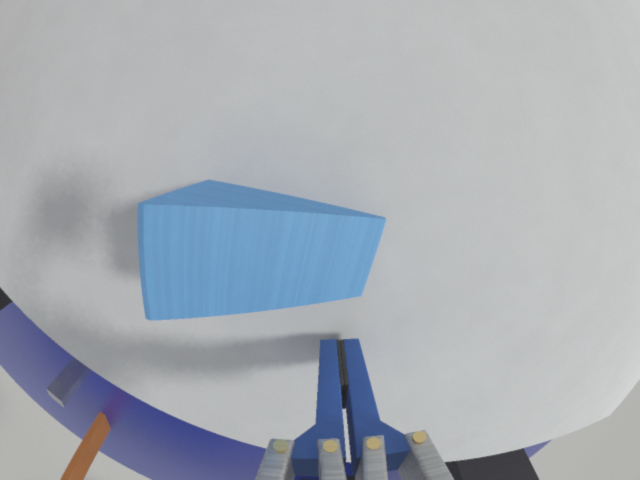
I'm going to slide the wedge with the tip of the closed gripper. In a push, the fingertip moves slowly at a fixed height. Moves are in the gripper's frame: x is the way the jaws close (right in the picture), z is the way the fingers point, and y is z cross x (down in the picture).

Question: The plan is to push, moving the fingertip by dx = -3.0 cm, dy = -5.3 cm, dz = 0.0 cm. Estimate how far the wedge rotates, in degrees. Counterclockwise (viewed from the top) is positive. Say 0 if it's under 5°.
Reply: 13
